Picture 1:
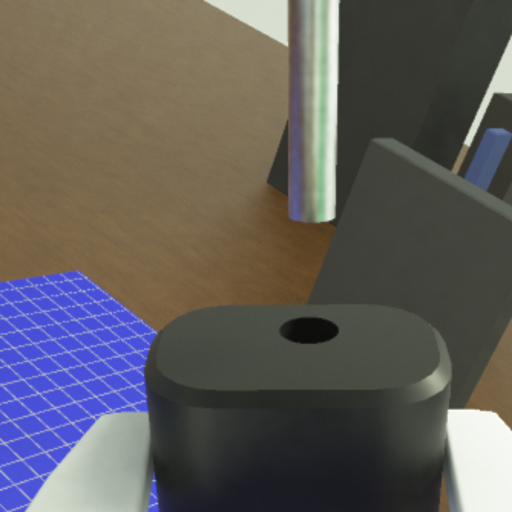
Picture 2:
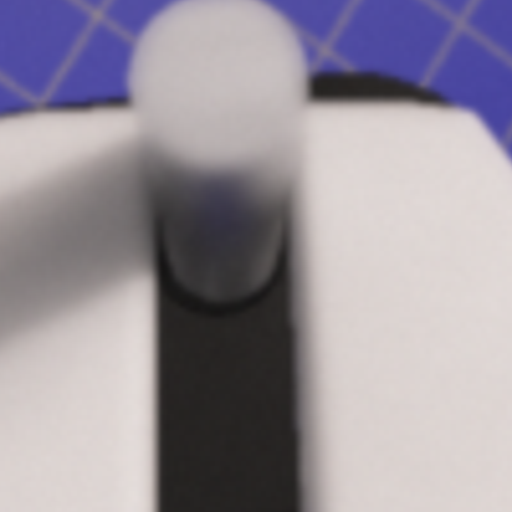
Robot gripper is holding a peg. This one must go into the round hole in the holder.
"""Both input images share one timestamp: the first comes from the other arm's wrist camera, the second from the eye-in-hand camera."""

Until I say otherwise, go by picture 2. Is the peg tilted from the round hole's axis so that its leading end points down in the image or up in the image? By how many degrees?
5° down
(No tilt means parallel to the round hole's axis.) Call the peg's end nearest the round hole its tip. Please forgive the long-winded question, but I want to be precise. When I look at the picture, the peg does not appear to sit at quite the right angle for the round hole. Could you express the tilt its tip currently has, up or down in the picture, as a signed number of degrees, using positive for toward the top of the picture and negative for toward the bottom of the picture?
-5°
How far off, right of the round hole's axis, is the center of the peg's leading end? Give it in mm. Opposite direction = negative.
0.2
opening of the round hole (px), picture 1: (309, 330)
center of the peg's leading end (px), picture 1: (311, 215)
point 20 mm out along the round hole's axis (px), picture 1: (309, 114)
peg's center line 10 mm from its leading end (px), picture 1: (312, 97)
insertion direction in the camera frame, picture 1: [0.00, 0.85, 0.53]
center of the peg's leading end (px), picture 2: (222, 247)
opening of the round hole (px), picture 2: (216, 248)
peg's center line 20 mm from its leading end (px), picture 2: (221, 190)
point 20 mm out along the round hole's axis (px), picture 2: (216, 244)
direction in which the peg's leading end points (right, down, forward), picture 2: [0.01, 0.11, 0.99]
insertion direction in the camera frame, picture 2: [0.01, 0.03, 1.00]
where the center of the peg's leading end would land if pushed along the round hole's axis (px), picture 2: (222, 249)
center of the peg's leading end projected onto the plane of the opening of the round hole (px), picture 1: (311, 330)
